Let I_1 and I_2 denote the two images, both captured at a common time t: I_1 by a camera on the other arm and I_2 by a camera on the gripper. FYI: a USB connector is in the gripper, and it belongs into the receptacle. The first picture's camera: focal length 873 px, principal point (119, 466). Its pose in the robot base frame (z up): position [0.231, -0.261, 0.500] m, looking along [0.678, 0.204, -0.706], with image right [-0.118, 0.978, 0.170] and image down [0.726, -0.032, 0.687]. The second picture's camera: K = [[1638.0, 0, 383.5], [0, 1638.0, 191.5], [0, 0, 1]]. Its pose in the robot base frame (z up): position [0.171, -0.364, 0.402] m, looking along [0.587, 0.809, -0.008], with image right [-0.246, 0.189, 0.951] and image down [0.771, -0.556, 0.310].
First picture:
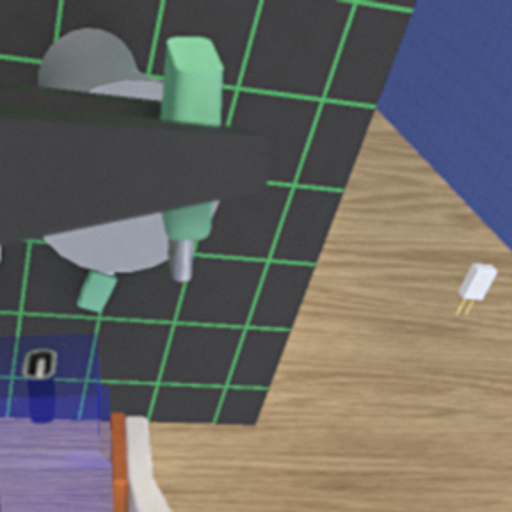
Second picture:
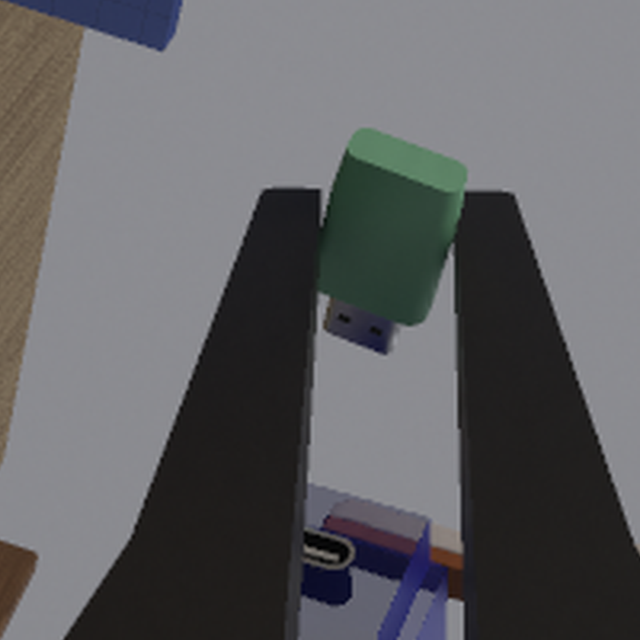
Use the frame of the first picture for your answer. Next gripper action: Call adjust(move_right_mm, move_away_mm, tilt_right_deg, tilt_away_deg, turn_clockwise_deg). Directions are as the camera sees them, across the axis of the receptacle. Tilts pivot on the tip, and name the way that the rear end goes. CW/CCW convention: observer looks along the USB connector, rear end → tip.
adjust(-19.0, -1.4, -2, 13, 2)
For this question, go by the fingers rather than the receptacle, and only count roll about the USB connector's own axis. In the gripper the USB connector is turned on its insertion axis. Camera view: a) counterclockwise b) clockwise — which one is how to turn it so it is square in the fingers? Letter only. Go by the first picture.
a
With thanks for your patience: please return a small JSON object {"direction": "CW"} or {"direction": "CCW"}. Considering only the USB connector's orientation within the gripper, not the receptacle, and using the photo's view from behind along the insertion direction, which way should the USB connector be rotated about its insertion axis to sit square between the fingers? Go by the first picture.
{"direction": "CCW"}
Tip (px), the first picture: (178, 266)
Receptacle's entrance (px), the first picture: (40, 363)
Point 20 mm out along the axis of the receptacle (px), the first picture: (28, 216)
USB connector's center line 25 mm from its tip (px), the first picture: (193, 67)
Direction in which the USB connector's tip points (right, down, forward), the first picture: [-0.02, 0.74, 0.67]
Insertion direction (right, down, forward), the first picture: [0.02, 0.87, 0.49]
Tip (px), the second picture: (358, 337)
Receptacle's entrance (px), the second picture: (308, 545)
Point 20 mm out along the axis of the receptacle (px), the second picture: (298, 417)
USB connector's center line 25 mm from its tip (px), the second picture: (404, 169)
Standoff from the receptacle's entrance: 12.5 mm
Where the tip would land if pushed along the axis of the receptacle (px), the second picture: (361, 415)
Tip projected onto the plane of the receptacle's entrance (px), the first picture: (178, 355)
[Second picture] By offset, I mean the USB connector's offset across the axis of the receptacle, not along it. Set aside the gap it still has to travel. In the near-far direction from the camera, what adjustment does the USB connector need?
Move it nearer the camera.
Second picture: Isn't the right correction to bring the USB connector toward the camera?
Yes
